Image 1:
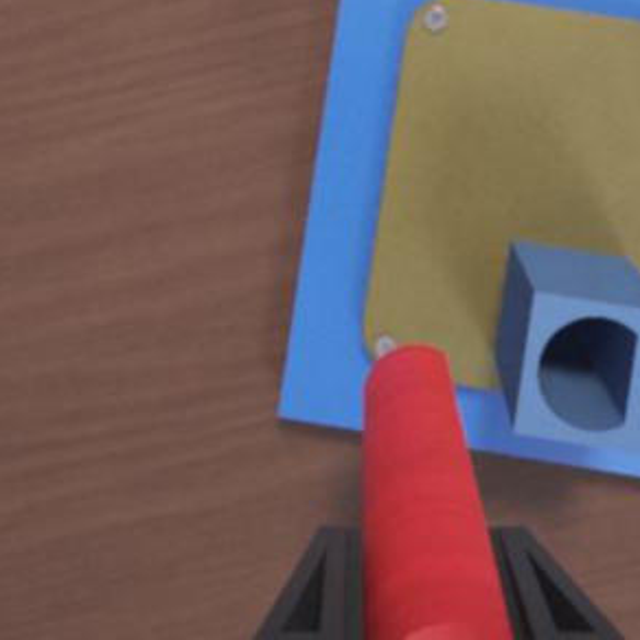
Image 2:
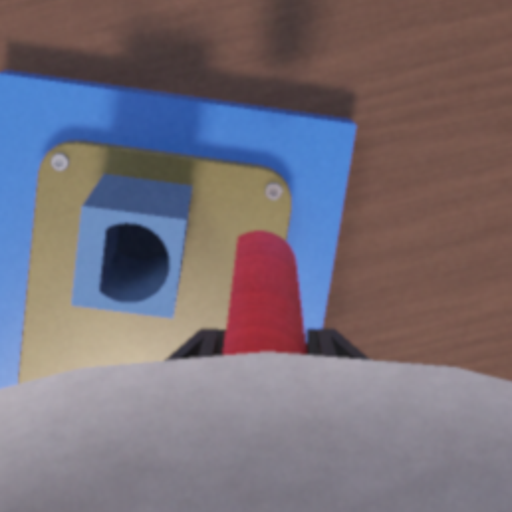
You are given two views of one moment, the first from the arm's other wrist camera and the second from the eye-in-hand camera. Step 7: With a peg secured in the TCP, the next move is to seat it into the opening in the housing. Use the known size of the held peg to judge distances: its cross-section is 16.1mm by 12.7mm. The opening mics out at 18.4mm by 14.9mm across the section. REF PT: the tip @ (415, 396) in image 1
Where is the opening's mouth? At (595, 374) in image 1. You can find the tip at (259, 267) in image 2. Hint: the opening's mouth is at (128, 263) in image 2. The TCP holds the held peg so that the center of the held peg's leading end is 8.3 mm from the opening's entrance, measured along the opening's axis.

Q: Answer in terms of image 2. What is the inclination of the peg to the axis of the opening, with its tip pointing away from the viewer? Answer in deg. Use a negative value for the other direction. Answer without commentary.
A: 0
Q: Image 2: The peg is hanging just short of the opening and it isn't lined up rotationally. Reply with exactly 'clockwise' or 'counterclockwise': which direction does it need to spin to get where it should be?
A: clockwise
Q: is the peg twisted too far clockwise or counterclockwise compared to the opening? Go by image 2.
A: counterclockwise
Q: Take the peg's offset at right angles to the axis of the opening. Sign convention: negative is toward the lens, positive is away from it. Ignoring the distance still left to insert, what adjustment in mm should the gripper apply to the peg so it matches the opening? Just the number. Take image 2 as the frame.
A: 5.1
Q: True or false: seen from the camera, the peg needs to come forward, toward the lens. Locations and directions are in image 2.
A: False
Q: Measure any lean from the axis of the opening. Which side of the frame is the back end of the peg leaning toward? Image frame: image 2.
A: Left
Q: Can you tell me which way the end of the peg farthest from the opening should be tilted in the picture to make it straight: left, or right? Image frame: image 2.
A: Right
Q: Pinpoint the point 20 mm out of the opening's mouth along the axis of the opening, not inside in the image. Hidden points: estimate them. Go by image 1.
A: (620, 421)
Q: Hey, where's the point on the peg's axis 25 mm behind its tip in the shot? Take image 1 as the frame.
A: (424, 467)
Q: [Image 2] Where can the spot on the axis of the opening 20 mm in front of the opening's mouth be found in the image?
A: (118, 289)
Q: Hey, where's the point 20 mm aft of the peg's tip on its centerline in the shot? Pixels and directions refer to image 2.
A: (258, 294)
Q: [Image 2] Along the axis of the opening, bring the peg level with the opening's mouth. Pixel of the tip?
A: (258, 256)
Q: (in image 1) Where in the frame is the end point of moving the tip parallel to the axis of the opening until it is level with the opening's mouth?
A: (414, 378)
